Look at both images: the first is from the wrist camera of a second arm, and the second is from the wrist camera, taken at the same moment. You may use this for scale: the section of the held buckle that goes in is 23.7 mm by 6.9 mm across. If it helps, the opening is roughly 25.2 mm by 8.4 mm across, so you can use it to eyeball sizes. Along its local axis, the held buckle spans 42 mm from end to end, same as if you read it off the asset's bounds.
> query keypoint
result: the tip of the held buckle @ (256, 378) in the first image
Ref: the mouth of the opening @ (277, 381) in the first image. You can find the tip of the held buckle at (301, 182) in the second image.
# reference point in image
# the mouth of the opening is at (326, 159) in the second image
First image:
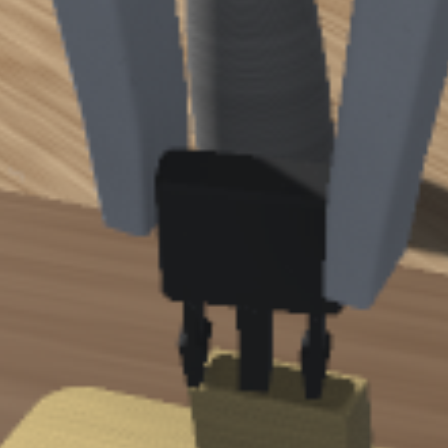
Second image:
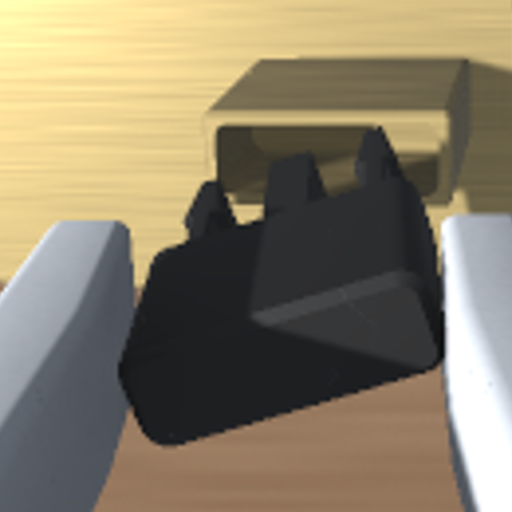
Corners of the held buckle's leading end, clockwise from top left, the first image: (193, 356), (324, 369), (320, 400), (186, 387)
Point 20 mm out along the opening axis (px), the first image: (266, 280)
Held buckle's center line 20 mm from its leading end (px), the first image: (255, 287)
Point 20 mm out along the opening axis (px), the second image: (292, 214)
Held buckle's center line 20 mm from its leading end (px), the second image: (293, 256)
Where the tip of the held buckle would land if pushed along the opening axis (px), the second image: (303, 178)
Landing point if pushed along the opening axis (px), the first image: (257, 386)
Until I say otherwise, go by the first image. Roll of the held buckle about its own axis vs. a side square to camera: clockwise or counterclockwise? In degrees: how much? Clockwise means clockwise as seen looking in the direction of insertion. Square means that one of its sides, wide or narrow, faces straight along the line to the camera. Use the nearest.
8° clockwise
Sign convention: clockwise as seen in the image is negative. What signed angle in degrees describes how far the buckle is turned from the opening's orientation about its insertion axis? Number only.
16
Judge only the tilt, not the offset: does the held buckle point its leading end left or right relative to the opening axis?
Left
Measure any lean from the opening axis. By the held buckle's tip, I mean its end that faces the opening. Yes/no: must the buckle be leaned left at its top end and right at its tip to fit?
yes
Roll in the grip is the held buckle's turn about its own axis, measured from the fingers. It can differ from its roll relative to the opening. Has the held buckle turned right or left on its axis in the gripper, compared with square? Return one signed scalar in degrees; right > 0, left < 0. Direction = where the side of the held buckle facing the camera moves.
18
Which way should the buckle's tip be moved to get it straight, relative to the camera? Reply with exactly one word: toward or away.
toward
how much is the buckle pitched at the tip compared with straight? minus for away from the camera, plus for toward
-8°
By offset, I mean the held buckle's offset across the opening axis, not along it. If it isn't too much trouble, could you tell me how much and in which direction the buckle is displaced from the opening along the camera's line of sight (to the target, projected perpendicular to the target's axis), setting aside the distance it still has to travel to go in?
0.7 mm toward the camera
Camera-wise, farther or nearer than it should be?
Nearer
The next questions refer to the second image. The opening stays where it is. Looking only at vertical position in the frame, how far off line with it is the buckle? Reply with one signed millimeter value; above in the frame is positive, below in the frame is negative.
-2.3 mm
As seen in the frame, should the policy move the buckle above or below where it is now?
Above
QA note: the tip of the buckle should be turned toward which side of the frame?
Right
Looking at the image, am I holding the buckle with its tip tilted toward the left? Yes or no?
Yes
